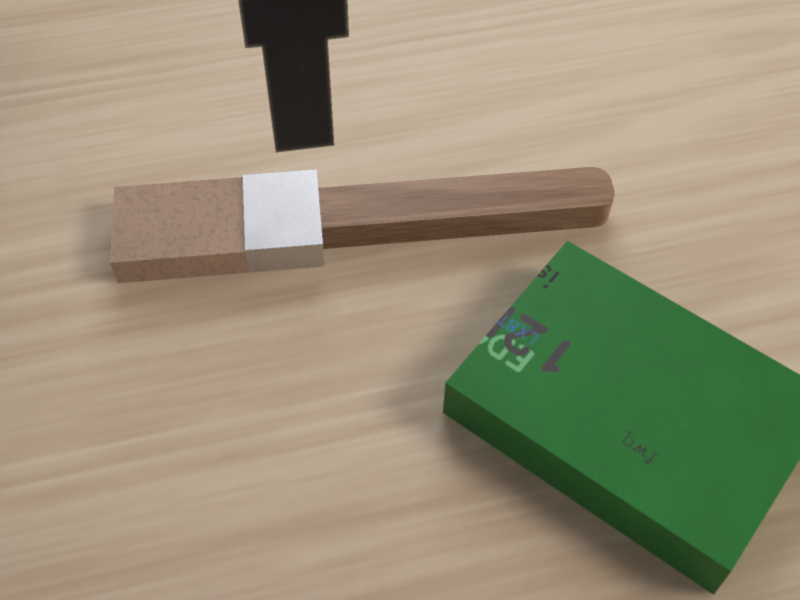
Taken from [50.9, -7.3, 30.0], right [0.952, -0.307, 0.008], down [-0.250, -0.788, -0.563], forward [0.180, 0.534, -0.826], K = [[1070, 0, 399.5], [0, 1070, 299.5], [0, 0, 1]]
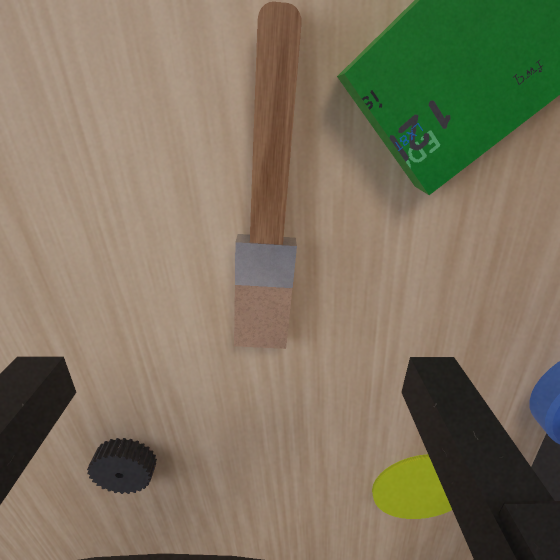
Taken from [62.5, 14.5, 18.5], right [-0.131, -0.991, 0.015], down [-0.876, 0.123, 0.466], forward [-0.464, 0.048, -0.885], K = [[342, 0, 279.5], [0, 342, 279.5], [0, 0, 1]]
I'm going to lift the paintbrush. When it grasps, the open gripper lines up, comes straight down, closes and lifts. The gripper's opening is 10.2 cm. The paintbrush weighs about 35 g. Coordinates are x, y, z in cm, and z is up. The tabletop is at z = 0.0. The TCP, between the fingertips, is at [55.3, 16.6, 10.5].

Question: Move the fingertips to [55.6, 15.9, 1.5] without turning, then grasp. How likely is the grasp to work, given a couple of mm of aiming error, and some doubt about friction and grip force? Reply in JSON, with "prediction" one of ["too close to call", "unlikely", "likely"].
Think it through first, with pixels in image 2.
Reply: Open fingertips: [170, 248] and [361, 250]
Their height above the table: 1.5 cm
Way in: clear.
Between the pads: nothing. They close 0.2 cm short of it.
Answer: {"prediction": "unlikely"}

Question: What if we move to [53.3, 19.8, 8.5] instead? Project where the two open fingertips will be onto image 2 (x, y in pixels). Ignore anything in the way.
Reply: [40, 385] and [303, 385]

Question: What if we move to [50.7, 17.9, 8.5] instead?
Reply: [110, 423] and [352, 423]

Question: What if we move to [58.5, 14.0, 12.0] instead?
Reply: [90, 299] and [549, 301]
